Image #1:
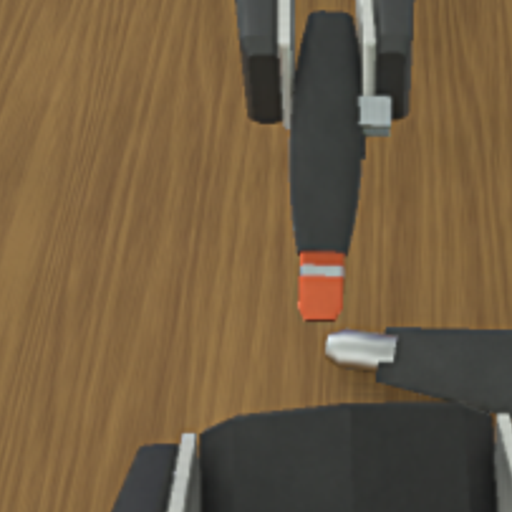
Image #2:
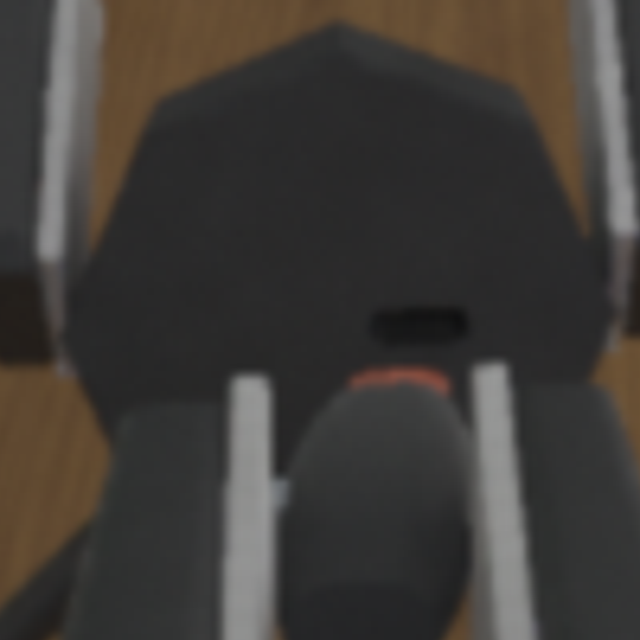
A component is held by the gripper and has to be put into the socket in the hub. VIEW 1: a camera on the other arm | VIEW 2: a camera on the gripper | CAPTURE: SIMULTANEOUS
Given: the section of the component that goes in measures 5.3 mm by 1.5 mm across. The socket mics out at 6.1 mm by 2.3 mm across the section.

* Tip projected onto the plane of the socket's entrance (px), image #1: (322, 422)
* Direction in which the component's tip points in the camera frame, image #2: [-0.09, -0.04, 1.00]
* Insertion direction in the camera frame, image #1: [0.07, 0.95, -0.32]
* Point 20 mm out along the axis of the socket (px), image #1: (304, 252)
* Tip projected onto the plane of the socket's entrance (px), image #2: (392, 333)
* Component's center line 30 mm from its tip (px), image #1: (328, 87)
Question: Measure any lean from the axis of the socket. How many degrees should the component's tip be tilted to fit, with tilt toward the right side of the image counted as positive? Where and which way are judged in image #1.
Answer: 4°
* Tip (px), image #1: (320, 320)
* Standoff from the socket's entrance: 11.8 mm
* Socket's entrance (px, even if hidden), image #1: (308, 423)
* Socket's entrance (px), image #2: (419, 327)
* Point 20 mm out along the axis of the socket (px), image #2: (432, 415)
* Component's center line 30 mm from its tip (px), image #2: (372, 558)
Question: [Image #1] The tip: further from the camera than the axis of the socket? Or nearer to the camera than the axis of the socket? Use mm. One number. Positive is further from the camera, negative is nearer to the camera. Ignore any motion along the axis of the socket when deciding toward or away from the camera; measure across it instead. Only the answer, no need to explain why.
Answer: 0.2
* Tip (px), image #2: (397, 382)
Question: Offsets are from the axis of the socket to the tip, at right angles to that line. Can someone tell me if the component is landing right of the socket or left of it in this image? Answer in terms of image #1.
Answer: It's landing right of it.
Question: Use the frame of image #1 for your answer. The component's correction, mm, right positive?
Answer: -1.6 mm
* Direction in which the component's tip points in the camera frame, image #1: [0.01, 0.94, -0.33]
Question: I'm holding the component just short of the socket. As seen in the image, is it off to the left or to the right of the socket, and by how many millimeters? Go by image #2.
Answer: To the left, 1.6 mm
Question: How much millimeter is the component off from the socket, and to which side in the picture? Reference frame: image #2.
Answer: 1.6 mm to the left
